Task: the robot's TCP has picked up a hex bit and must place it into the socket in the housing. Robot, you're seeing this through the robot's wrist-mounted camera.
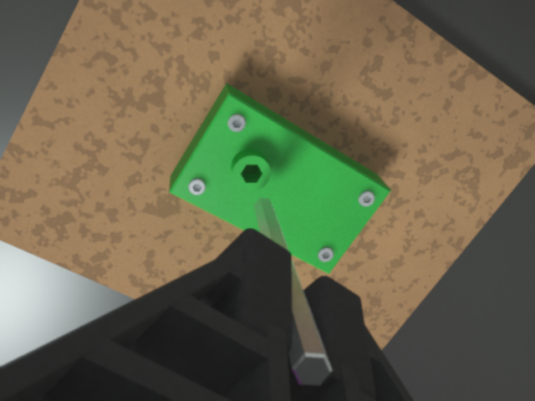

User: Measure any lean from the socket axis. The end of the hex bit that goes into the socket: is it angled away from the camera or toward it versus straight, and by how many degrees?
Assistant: Away from the camera, 9°

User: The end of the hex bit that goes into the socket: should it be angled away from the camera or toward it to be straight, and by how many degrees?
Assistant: Toward the camera, 9°

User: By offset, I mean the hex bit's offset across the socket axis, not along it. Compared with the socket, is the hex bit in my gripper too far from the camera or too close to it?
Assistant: It's too far from the camera.

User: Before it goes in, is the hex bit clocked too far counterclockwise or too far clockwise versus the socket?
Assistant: clockwise
